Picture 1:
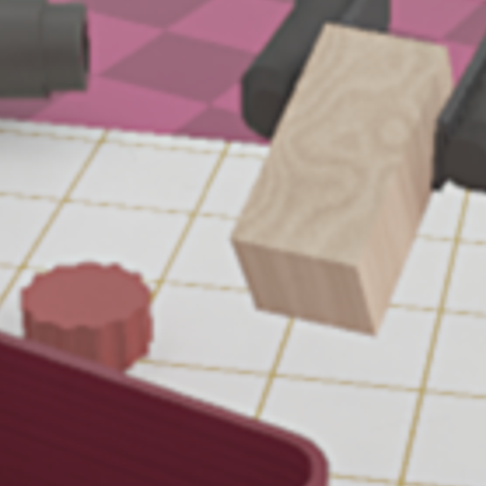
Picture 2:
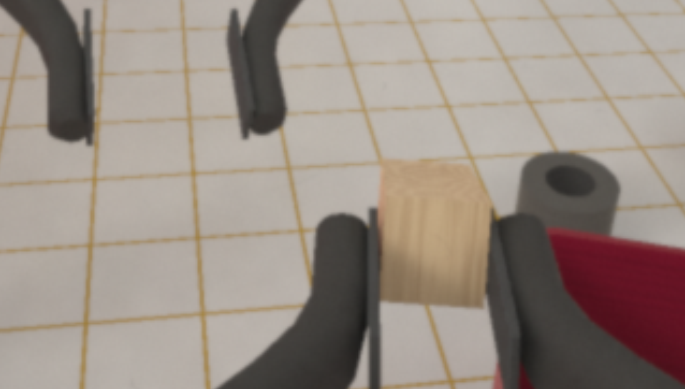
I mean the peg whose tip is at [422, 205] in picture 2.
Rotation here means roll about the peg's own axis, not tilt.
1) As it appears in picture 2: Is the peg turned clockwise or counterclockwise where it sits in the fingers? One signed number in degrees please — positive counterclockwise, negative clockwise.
-4
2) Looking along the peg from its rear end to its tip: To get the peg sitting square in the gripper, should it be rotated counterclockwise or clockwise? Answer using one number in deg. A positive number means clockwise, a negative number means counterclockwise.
-4
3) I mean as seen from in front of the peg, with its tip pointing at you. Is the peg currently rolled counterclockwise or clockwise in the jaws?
Counterclockwise
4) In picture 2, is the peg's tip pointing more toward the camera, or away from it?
Away
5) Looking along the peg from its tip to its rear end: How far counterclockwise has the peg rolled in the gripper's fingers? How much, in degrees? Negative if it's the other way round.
+4
